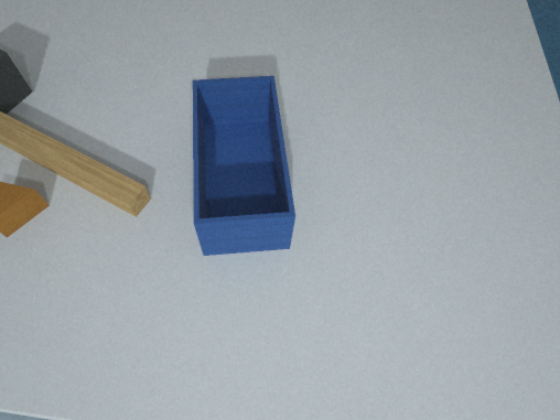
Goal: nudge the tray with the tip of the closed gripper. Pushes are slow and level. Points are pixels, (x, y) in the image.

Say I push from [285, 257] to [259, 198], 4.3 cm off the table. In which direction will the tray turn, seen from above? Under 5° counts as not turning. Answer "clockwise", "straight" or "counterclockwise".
straight
